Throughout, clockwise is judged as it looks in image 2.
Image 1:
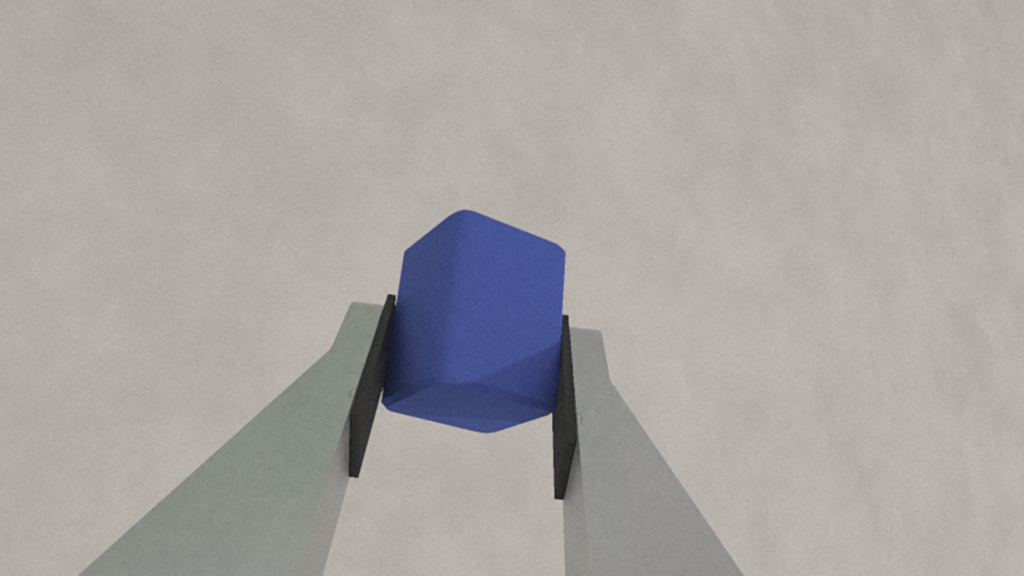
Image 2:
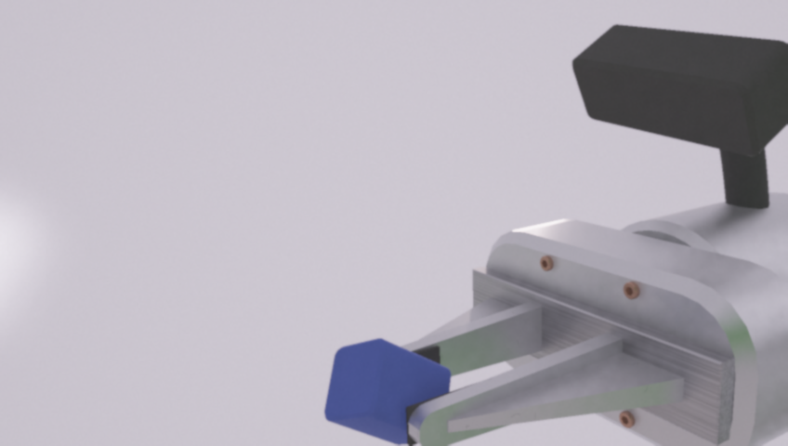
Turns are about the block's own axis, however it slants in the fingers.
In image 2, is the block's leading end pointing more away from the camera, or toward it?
Toward
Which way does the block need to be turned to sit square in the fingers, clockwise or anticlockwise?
Clockwise
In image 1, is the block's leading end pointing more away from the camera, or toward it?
Away
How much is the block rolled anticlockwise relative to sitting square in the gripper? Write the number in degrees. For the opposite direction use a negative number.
+28
